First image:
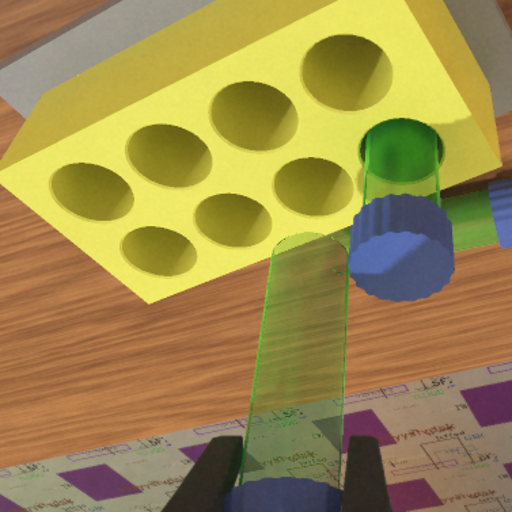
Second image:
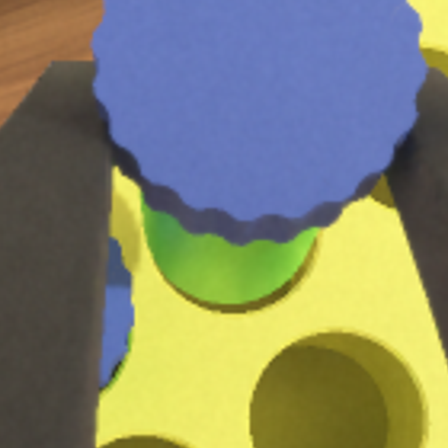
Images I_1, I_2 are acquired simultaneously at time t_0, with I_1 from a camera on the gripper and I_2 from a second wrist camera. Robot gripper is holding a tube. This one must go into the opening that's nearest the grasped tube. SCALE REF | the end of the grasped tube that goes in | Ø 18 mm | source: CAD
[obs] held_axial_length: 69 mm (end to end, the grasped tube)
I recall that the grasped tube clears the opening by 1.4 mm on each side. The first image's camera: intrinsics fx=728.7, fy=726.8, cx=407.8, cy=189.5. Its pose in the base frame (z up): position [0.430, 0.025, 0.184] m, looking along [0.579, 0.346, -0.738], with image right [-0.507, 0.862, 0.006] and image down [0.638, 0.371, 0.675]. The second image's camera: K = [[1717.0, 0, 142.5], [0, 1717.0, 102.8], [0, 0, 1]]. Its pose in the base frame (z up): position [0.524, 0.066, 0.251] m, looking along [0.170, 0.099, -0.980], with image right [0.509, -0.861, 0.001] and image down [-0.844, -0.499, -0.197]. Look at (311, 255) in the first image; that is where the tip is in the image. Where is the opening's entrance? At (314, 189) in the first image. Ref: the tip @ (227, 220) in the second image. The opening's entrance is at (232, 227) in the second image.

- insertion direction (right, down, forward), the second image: [0.00, 0.20, 0.98]

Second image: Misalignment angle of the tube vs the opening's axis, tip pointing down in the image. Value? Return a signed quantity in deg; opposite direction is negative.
+2

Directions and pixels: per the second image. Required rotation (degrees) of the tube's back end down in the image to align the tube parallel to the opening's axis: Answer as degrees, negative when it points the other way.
+2
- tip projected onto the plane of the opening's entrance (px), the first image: (320, 182)
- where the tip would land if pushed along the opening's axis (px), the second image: (217, 247)
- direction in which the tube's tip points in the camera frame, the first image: [-0.03, -0.70, 0.72]
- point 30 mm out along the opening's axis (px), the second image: (247, 190)
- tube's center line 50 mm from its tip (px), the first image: (291, 463)
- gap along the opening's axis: 25.8 mm
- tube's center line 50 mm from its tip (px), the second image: (247, 116)
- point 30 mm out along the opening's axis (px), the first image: (302, 276)

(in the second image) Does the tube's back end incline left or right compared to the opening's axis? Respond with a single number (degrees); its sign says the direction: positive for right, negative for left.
-1

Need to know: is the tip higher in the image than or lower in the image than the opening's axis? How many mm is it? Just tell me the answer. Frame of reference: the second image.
lower, 2.5 mm

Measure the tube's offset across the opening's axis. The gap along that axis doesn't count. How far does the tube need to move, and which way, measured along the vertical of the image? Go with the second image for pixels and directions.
2.5 mm toward the top
